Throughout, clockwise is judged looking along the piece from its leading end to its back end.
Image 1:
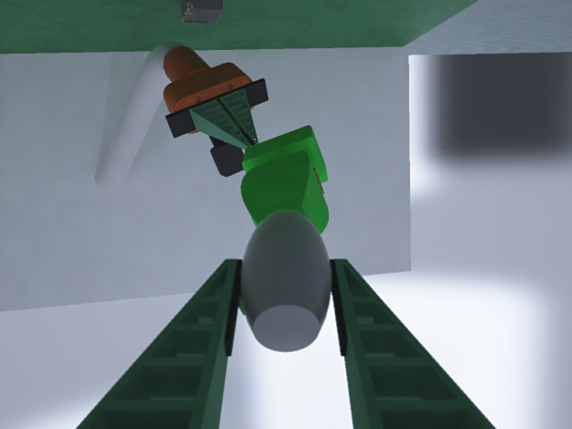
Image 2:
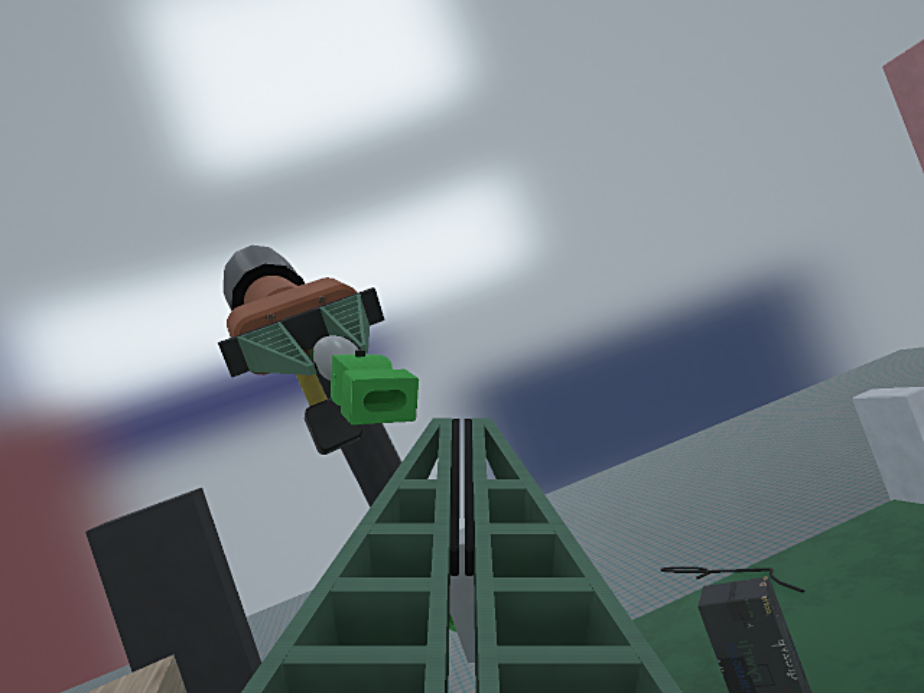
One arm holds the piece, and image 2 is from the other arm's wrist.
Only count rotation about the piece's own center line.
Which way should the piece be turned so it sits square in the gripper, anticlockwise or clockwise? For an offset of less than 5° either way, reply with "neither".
anticlockwise
